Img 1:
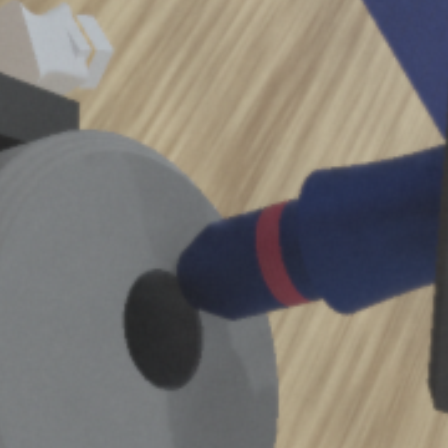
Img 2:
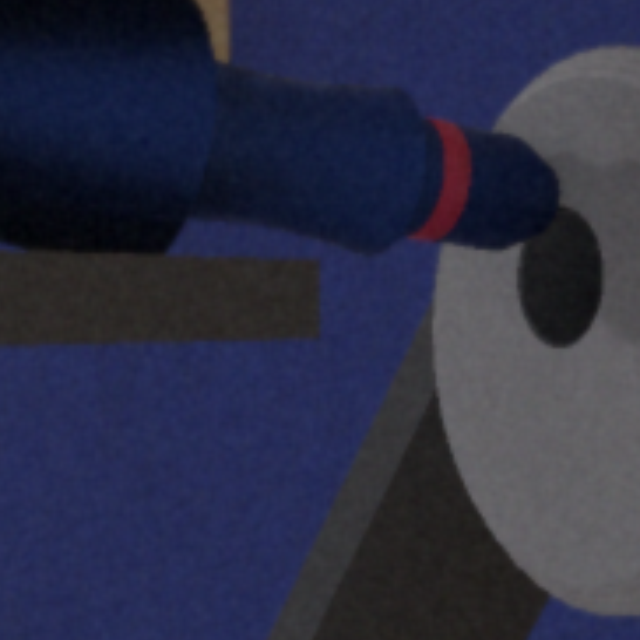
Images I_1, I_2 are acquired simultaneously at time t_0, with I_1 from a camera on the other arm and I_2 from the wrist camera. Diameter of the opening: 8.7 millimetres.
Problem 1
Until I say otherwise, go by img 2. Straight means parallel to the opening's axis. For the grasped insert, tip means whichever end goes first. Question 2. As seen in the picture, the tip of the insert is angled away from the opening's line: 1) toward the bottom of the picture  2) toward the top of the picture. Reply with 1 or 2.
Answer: 1

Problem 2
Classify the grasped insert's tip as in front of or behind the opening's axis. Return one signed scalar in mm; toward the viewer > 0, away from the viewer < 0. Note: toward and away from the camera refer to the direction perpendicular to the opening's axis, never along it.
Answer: -2.0

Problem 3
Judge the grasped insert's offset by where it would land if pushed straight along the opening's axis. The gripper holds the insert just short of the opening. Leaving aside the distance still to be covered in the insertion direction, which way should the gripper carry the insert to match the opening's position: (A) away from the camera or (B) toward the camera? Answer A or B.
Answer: B

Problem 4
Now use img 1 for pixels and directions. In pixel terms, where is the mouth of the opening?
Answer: (164, 330)

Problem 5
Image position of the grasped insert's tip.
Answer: (194, 279)

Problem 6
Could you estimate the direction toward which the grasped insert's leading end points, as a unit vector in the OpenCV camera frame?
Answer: [-0.80, 0.11, 0.60]

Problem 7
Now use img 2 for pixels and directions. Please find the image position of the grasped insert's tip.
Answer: (537, 199)

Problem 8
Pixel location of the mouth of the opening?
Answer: (559, 277)

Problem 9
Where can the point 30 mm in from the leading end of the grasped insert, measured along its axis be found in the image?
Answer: (122, 125)

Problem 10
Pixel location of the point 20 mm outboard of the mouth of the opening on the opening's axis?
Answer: (290, 274)

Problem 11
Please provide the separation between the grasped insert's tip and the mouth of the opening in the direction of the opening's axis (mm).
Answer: 0.4 mm

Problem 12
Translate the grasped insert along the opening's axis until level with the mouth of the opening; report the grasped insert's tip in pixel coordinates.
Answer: (542, 199)

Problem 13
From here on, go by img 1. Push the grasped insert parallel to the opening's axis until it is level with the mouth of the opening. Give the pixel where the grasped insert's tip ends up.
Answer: (190, 280)

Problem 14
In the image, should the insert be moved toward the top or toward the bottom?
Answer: Bottom
